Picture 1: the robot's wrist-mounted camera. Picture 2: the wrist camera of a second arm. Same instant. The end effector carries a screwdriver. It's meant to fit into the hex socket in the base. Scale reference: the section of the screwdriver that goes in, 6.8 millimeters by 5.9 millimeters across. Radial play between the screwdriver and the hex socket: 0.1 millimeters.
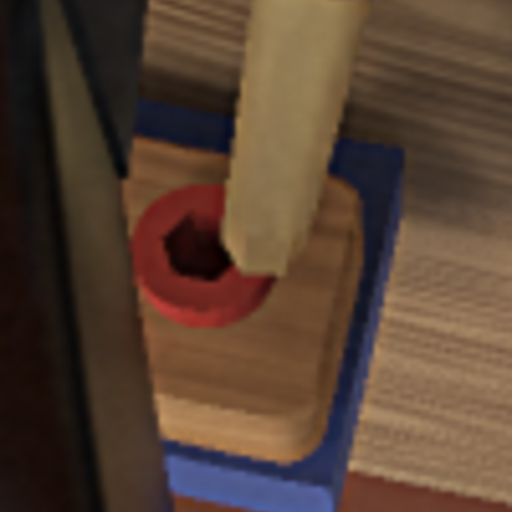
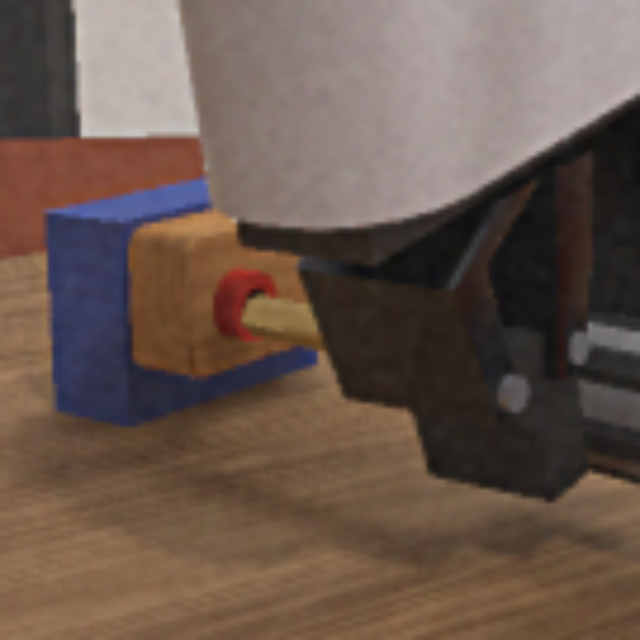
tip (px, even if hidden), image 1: (263, 242)
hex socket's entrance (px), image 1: (202, 246)
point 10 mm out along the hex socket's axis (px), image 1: (190, 201)
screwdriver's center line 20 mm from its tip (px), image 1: (282, 147)
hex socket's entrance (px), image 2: (256, 306)
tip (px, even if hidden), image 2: (254, 314)
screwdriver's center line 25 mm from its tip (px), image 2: (363, 339)
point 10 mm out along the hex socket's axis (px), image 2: (301, 313)
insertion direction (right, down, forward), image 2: [-0.74, -0.12, 0.66]
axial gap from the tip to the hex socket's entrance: 4.5 mm
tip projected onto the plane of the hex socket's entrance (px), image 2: (234, 311)
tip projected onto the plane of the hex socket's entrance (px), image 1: (266, 261)
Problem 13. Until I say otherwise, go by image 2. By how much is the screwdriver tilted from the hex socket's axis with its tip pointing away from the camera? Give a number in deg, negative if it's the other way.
+7
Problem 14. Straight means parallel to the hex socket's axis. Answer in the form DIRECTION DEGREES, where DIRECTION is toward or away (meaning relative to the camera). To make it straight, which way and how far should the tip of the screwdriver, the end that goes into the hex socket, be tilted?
toward 7
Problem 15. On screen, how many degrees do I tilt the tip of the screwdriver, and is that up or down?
2°, down
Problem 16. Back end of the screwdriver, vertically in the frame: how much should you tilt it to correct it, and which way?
2°, up
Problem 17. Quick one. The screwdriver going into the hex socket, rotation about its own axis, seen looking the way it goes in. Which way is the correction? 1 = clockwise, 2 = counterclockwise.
1
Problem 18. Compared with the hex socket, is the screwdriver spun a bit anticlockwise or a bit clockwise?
anticlockwise
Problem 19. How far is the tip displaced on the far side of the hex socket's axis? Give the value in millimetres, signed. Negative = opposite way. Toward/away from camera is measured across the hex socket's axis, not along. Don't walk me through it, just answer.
-5.4
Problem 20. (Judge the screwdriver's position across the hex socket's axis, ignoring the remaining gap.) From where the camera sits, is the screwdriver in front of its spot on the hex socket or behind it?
in front
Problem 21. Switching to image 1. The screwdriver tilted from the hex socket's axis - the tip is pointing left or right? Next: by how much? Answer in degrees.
7 degrees left
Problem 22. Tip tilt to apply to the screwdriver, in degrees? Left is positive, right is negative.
-7°
